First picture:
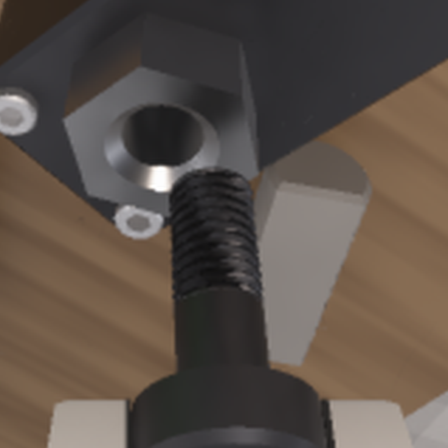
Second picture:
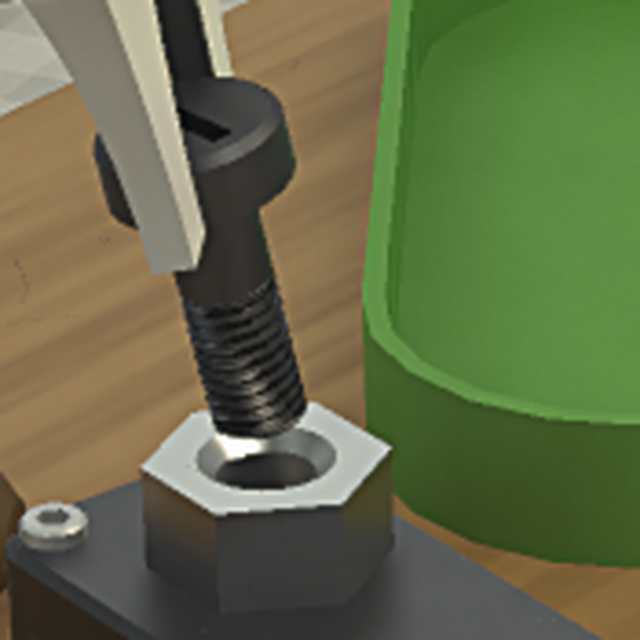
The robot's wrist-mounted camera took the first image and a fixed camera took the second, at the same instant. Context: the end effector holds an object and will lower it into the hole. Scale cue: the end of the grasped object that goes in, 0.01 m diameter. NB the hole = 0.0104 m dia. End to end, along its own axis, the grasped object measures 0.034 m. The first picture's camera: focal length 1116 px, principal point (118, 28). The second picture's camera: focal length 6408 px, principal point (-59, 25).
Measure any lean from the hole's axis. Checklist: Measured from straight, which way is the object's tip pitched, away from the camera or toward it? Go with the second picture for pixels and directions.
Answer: The tip is pitched 3° away from the camera.
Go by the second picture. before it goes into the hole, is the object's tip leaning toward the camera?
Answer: no
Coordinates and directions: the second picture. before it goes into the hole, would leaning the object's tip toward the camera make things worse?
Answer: no
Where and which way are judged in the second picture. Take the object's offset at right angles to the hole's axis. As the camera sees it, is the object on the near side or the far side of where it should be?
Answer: the near side
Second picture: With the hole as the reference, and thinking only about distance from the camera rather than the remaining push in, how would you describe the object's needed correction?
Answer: Further from the camera
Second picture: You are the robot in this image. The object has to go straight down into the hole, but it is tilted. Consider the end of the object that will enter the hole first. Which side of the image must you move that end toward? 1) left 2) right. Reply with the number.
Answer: 1
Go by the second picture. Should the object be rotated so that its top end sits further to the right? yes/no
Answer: yes
